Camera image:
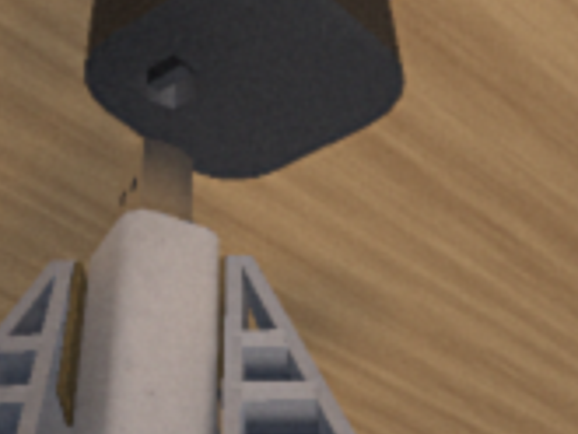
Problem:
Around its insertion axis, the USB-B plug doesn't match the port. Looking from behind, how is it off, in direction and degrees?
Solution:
Counter-clockwise by 24°

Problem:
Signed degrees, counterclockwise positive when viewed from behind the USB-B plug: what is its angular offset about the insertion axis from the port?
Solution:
+24

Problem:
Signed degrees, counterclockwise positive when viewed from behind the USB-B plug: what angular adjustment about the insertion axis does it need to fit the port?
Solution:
-24

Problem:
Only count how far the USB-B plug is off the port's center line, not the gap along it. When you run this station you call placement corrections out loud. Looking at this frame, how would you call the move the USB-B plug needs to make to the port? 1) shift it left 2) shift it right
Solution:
2

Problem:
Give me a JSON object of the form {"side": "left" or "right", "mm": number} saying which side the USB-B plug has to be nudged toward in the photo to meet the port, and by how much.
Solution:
{"side": "right", "mm": 1.1}

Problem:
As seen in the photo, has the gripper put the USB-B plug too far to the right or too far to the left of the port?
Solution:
It has put it too far to the left.

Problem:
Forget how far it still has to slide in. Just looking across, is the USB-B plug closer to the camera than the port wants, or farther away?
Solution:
farther away
